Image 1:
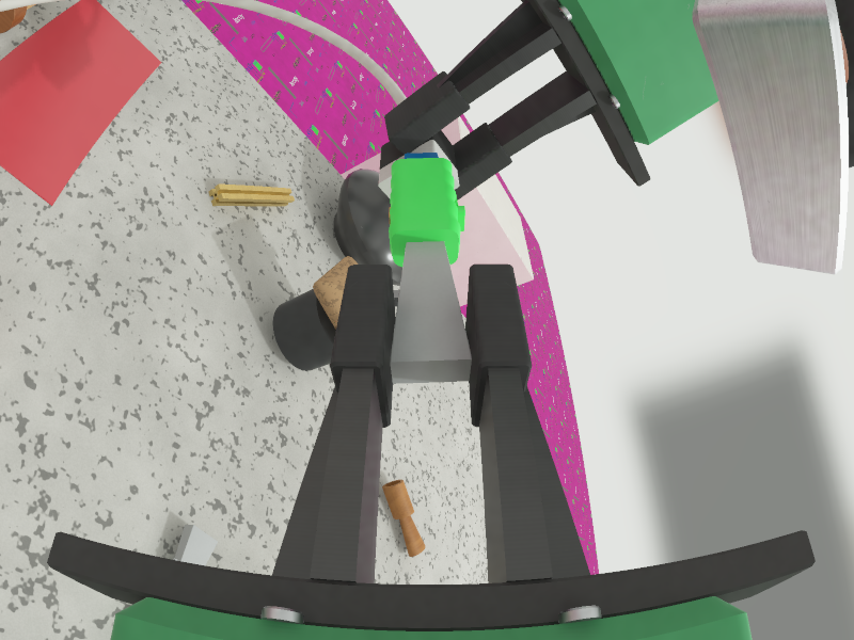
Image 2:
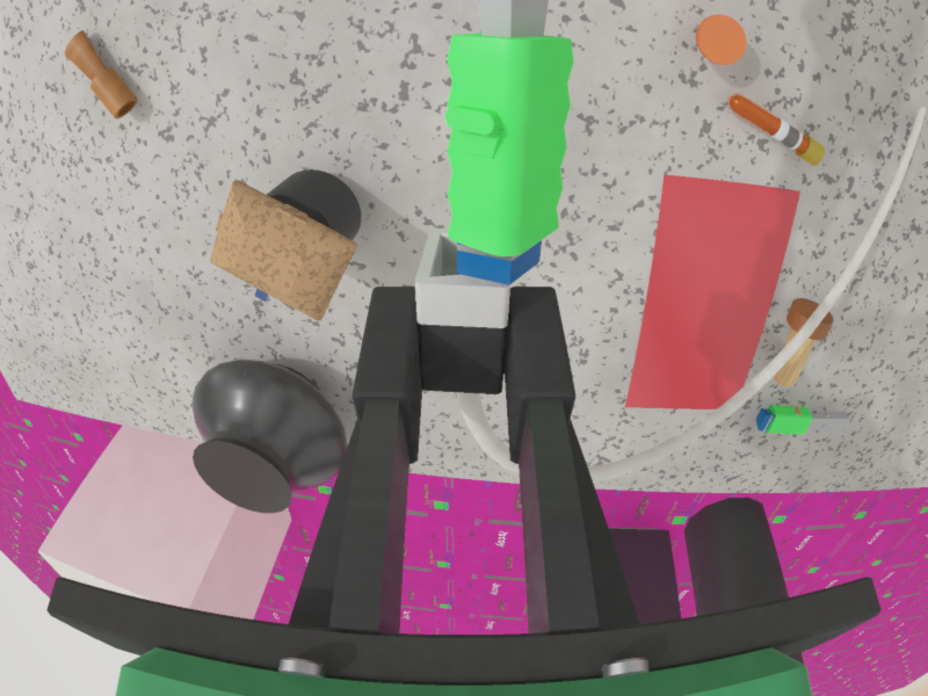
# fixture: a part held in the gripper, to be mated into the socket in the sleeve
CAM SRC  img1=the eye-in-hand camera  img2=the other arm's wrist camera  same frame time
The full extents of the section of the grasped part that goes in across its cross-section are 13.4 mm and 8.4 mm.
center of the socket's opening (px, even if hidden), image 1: [419, 185]
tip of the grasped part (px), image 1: [421, 164]
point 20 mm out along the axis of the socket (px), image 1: [420, 227]
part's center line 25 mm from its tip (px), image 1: [423, 218]
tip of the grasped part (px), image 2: [503, 266]
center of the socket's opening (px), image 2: [466, 254]
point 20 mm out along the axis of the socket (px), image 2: [467, 141]
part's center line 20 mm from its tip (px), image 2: [509, 146]
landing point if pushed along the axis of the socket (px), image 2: [502, 270]
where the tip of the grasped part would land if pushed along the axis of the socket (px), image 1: [421, 163]
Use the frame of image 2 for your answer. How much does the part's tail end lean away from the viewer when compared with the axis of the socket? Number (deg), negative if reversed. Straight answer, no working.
0
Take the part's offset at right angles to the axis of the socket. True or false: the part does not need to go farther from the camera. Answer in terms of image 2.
False
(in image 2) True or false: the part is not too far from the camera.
True
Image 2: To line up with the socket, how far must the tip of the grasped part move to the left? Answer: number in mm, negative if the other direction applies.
6.2
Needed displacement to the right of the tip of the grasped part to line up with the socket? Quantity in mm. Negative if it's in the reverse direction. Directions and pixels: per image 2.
-6.2
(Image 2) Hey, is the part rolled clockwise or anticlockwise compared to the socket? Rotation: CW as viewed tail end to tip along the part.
clockwise
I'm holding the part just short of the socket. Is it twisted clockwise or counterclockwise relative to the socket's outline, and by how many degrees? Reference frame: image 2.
Clockwise, 33 degrees.
